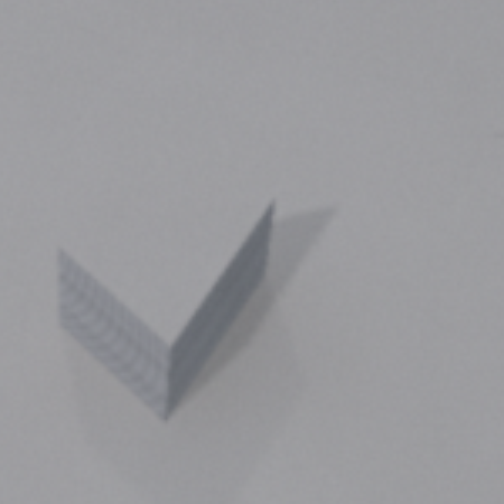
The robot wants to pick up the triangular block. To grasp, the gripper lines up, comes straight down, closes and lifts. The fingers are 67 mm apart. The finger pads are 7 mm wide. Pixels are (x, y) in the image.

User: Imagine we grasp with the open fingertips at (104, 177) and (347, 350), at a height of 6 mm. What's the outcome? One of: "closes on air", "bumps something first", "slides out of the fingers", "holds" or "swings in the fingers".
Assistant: holds
